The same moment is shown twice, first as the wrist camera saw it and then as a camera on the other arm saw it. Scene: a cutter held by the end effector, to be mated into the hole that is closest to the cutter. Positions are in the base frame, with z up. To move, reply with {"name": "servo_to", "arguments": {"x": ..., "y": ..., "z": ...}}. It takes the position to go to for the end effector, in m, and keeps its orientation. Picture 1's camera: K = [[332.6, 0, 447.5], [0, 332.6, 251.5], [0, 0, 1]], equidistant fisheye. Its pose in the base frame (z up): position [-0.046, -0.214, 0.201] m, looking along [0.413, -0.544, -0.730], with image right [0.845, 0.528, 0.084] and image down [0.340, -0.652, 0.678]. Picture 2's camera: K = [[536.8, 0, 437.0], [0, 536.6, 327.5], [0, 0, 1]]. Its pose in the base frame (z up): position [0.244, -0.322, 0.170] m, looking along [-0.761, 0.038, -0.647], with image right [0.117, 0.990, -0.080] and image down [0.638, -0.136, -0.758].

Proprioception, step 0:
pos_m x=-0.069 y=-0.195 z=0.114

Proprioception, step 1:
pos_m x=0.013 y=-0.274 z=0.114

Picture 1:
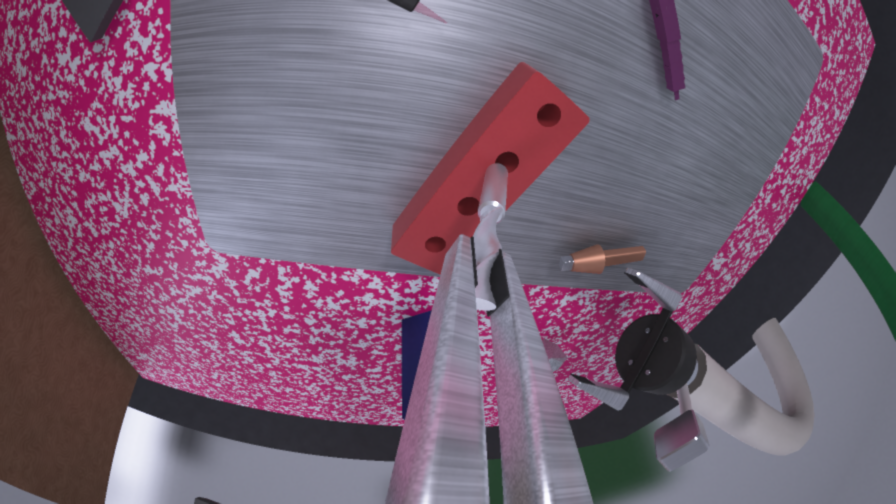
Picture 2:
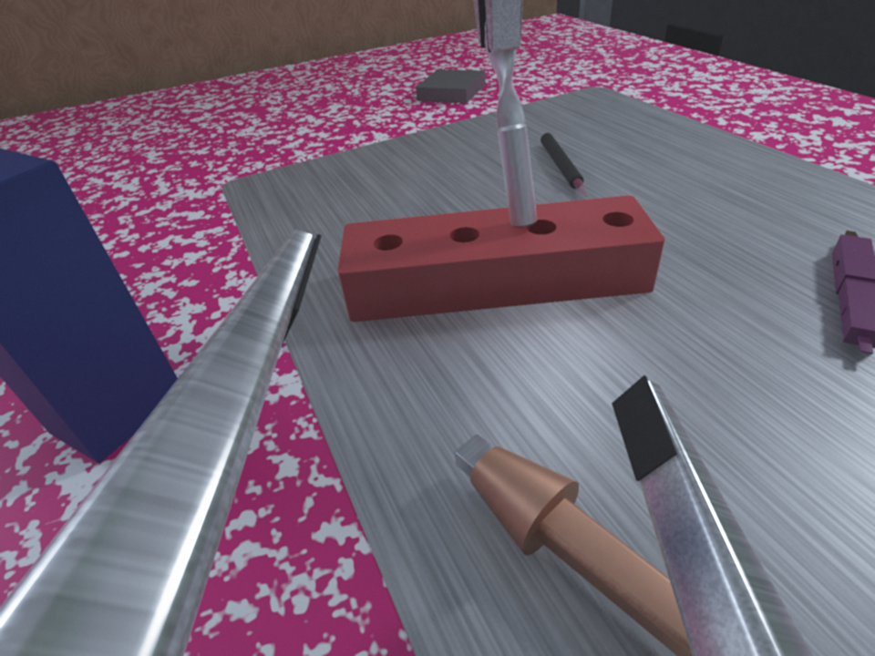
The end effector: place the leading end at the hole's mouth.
{"name": "servo_to", "arguments": {"x": 0.015, "y": -0.267, "z": 0.113}}
